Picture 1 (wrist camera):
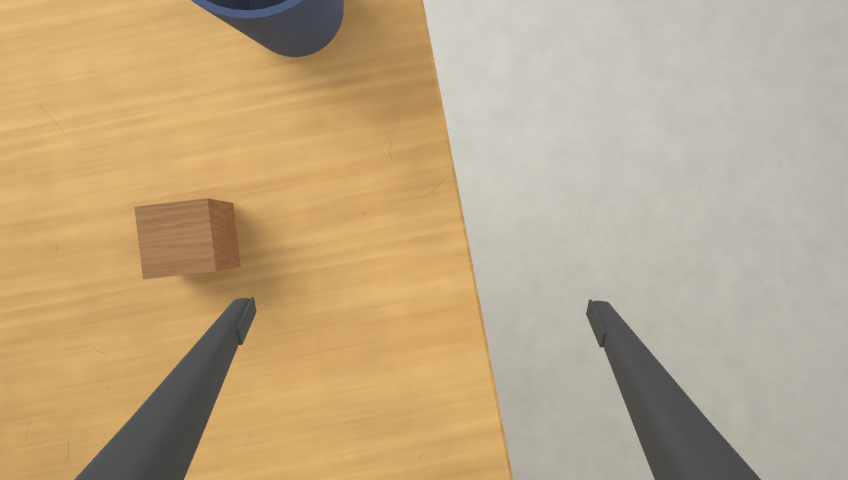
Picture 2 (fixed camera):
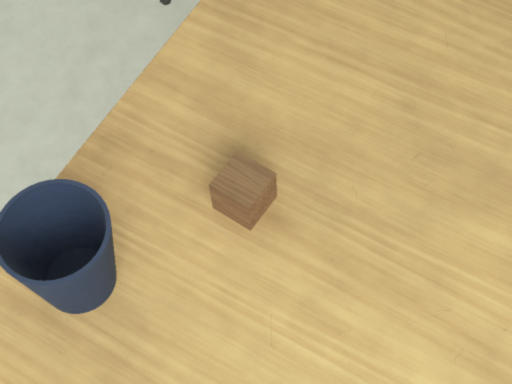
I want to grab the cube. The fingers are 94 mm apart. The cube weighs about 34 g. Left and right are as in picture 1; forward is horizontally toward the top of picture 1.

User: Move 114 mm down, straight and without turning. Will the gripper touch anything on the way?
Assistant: No

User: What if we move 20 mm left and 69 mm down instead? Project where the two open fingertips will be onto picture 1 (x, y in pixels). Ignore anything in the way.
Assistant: (259, 282) and (487, 284)

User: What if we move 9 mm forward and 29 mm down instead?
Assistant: (282, 265) and (560, 267)
